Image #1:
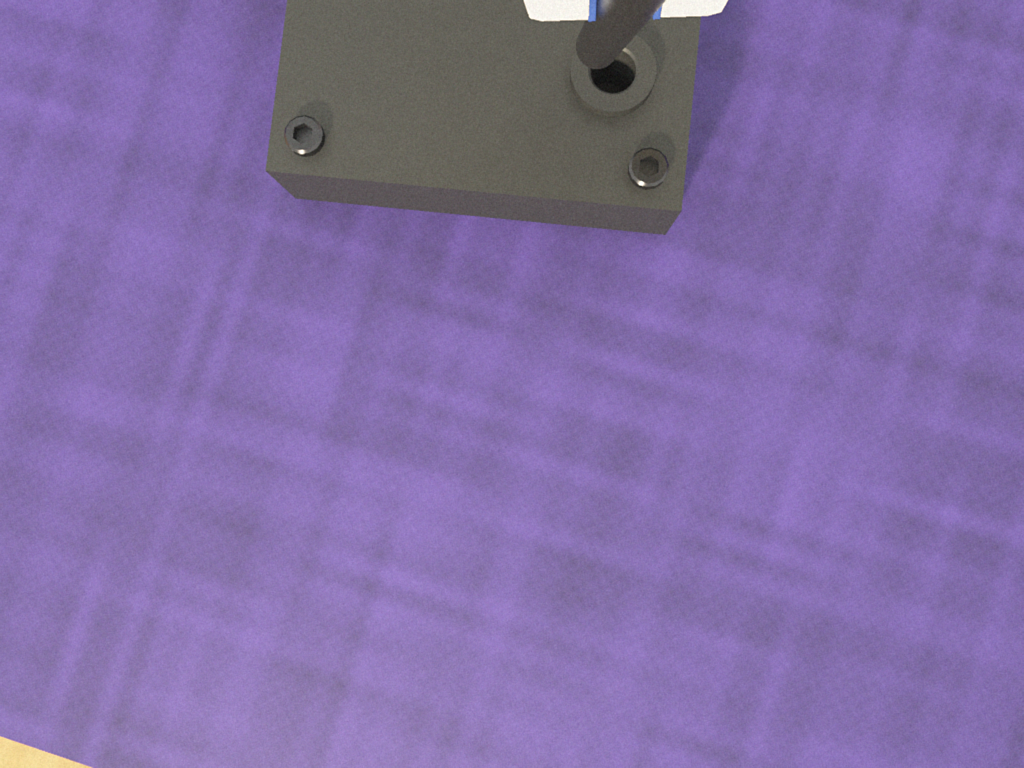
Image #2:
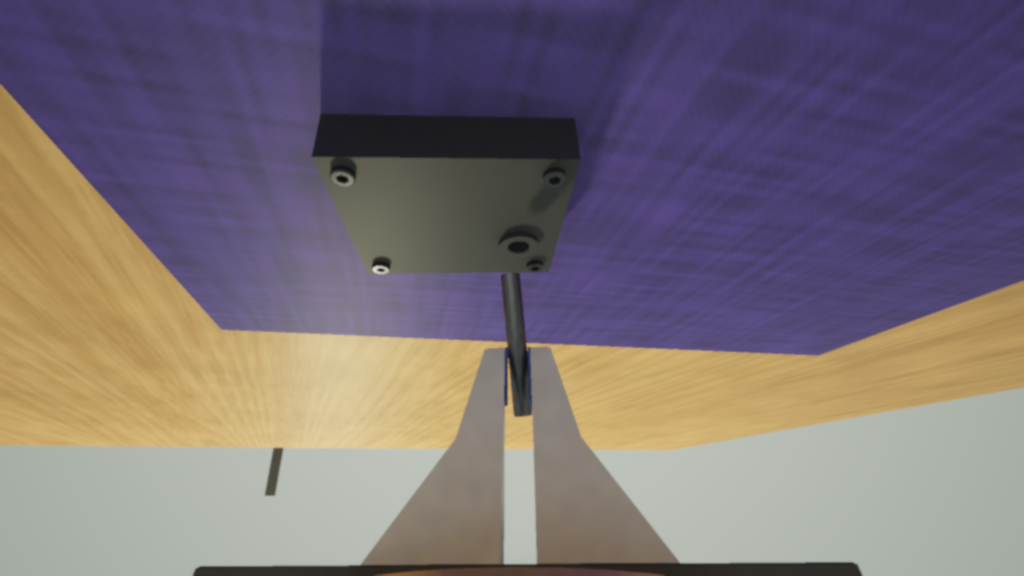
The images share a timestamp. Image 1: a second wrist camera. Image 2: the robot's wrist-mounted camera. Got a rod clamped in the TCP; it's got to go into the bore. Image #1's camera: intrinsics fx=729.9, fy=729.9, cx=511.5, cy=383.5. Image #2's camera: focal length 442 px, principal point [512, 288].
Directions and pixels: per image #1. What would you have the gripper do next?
Swing the rod's back end 5° left and 18° away from the camera, pivoting on its leading end. Shift the rod 2.8 mm right and 1.4 mm away from the camera. Then guide it straight in.
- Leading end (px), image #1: [597, 45]
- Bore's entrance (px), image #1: [613, 69]
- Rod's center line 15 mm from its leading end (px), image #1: [612, 22]
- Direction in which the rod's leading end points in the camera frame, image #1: [0.00, -0.27, 0.96]
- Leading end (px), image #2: [510, 274]
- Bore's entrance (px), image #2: [518, 247]
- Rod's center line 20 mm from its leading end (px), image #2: [516, 341]
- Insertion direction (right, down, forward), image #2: [-0.04, -0.89, 0.44]
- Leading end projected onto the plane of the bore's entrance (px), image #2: [509, 249]
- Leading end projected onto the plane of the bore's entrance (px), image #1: [592, 76]

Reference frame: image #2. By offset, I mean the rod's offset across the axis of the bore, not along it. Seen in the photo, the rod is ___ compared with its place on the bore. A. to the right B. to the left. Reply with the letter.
B

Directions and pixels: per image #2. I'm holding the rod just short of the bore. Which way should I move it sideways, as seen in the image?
Right.
